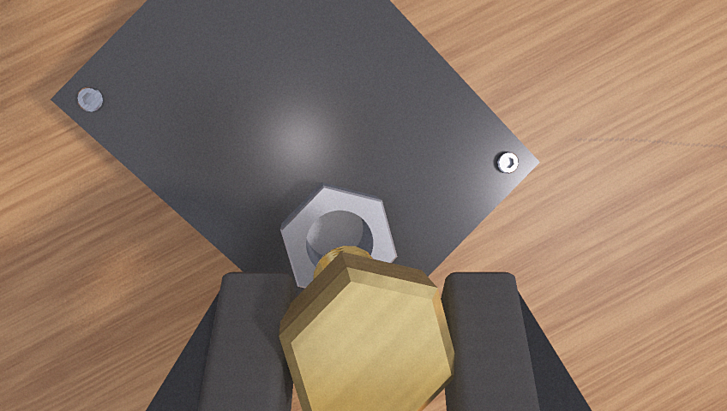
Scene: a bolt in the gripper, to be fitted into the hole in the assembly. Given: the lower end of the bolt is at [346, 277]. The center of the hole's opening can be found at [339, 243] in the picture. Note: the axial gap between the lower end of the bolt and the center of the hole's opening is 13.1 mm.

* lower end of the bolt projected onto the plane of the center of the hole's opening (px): [340, 261]
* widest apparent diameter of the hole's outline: 68 px
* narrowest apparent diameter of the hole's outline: 66 px
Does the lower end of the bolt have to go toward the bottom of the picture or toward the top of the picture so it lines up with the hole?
up
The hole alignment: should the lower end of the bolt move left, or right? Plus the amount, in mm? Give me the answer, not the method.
left, 0.2 mm
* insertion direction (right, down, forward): [-0.12, -0.12, 0.98]
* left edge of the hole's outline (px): [306, 244]
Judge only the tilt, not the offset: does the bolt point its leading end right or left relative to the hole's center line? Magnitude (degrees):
0°
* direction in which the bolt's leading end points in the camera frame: [-0.13, -0.13, 0.98]
